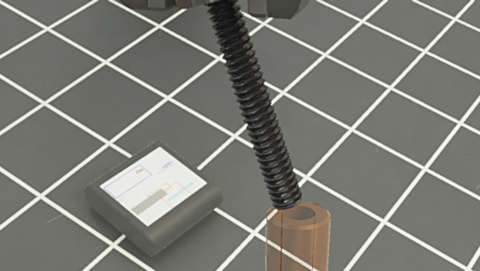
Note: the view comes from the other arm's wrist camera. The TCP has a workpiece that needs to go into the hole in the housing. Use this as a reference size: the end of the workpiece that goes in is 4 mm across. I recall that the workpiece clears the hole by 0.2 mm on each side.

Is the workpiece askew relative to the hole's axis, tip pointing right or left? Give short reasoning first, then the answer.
Tip at [288, 203]
20 mm back along its center line: [235, 45]
If it were straight, that would be at [293, 38]
The difference has a component of 57.2 px left
At about 9.04 px/mm, that's 57.2 / 9.04 = 6.3 mm
Its back end leans asin(6.3 / 20) = 18° that way, so its tip points right
Answer: Right
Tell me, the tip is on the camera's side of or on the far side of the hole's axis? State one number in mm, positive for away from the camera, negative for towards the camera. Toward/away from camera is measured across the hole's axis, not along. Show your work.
Tip at [288, 203], hole at [298, 212]
Gap along the axis ≈ 3.8 mm
Pushed straight in, it lands at [287, 230]
Its miss has a component of 17.9 px towards the camera
Scale that way ≈ 3.44 px/mm
Offset = 17.9 / 3.44 = 5.2 mm
Answer: -5.2
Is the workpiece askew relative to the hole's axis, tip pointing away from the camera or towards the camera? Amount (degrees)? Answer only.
1 degree towards
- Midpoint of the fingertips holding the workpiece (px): [213, 11]
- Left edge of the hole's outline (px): [281, 212]
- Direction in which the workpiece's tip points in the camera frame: [0.29, 0.87, 0.39]
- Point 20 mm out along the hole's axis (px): [304, 61]
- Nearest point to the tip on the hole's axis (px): [299, 186]
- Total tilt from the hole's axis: 18 degrees
